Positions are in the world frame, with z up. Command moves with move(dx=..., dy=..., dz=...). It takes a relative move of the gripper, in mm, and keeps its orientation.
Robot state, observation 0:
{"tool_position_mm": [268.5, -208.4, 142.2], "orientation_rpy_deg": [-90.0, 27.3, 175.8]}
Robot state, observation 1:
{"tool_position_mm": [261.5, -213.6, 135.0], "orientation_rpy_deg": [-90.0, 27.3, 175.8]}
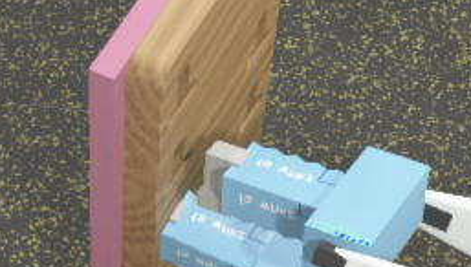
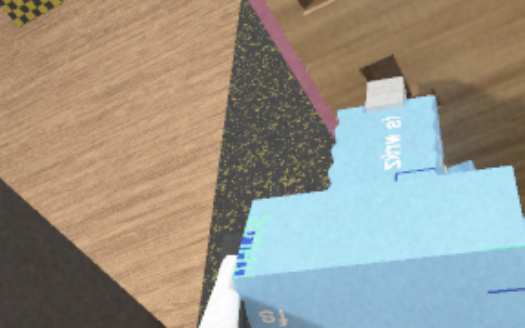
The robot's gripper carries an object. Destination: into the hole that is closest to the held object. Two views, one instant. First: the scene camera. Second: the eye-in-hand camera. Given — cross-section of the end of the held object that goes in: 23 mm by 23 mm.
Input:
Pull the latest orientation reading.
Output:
[-90.0, 27.3, 175.8]
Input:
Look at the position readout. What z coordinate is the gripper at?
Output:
135.0
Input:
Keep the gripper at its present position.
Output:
move(dx=0.0, dy=0.0, dz=0.0)
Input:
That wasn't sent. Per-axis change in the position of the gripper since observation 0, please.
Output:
[-7.0, -5.2, -7.2]
